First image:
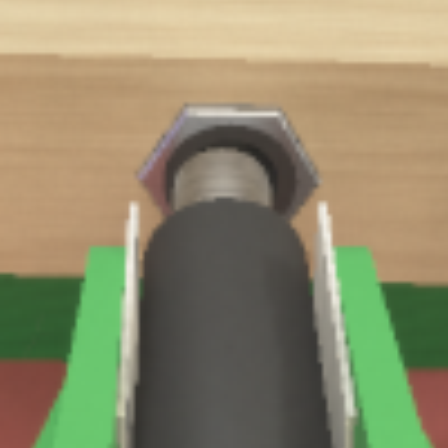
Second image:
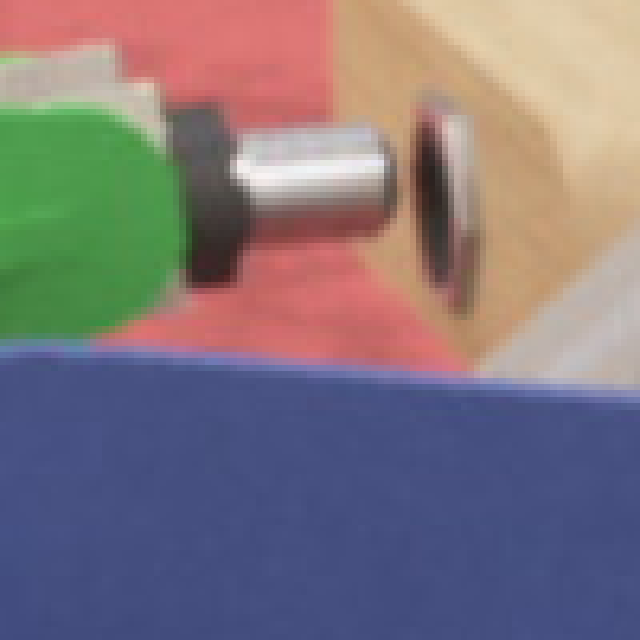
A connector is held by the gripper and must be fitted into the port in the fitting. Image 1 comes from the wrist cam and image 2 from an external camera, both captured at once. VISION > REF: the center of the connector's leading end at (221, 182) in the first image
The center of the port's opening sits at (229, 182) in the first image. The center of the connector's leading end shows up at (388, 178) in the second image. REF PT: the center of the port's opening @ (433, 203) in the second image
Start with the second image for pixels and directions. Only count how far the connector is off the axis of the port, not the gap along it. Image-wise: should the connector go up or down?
Down
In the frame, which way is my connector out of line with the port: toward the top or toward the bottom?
top
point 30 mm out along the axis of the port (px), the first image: (239, 383)
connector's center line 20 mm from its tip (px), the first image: (226, 310)
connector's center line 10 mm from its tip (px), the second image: (269, 190)
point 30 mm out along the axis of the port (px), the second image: (73, 240)
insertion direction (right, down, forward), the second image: [0.98, -0.10, 0.17]
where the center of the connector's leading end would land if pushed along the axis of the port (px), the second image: (429, 174)
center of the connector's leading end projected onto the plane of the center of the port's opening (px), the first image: (220, 163)
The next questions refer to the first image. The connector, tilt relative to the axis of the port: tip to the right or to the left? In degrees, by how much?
0.0 degrees
